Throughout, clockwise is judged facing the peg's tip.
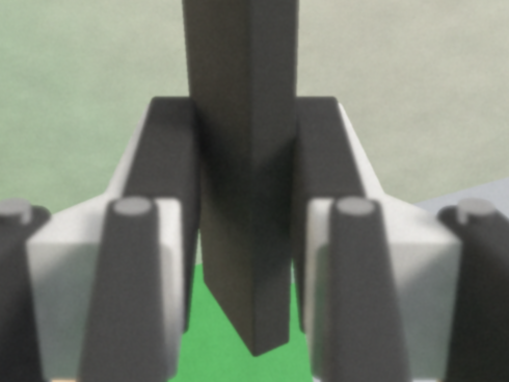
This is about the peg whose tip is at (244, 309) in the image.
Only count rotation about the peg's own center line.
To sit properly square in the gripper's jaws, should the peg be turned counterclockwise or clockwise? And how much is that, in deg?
28.0 deg counterclockwise
